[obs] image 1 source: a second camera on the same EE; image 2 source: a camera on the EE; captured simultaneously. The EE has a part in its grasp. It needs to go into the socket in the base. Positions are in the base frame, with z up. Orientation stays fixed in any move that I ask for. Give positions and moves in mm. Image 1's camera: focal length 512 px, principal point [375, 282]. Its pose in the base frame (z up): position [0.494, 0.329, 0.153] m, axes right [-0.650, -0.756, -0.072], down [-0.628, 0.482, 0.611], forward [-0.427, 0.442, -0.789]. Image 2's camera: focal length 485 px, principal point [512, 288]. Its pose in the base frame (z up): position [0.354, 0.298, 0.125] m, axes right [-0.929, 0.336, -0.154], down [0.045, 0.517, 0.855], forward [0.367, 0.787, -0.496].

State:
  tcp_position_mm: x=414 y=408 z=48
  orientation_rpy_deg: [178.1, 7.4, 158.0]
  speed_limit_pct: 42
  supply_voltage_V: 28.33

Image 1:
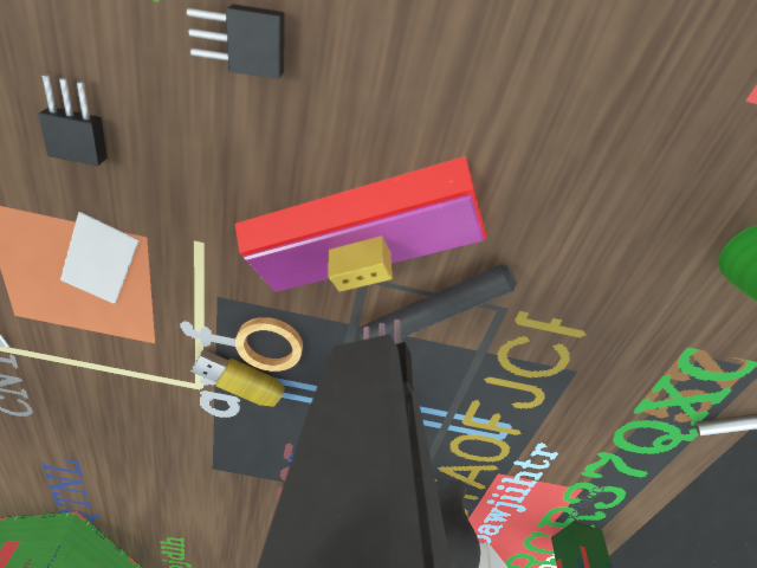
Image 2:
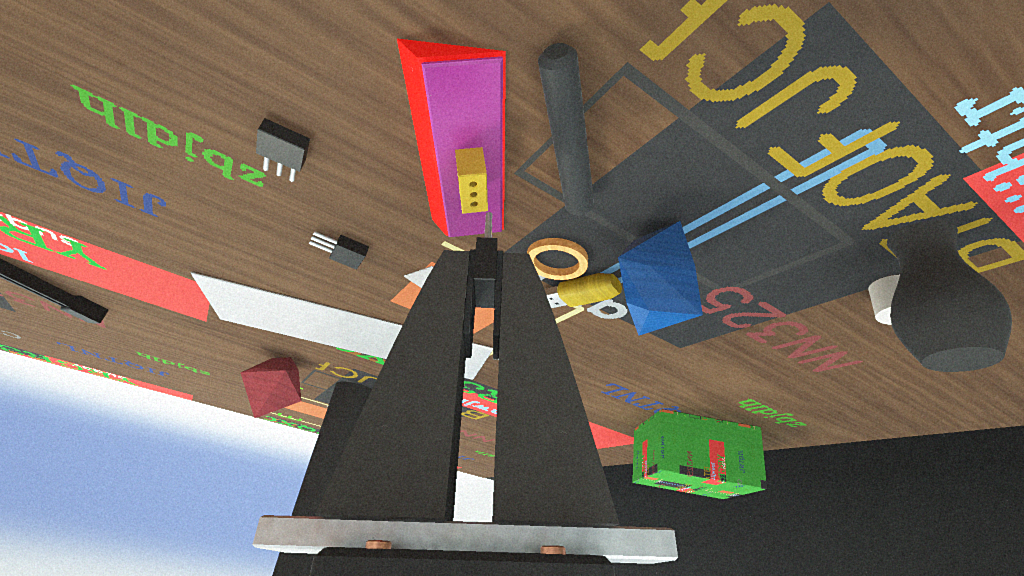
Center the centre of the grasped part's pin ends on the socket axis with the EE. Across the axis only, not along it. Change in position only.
x=5 y=4 z=1
